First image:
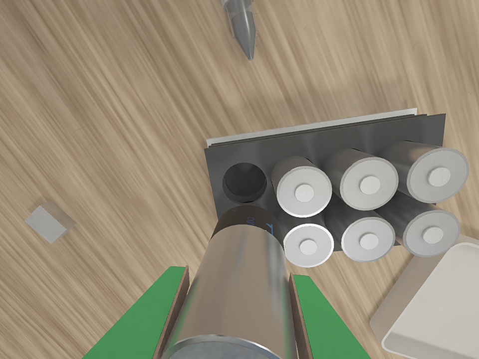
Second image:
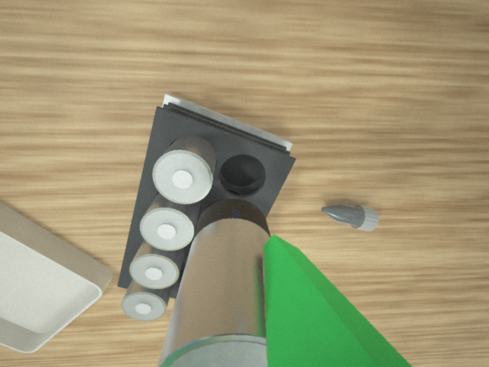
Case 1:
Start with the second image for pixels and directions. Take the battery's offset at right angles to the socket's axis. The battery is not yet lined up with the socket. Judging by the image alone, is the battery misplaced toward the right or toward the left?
Toward the left
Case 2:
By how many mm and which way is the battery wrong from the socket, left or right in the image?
8 mm left
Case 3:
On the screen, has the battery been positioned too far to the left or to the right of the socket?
It has been positioned too far to the left.
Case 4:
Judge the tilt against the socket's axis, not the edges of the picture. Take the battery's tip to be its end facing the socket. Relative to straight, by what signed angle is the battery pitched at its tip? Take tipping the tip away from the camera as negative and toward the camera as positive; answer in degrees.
-4°
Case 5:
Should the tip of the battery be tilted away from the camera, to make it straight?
No
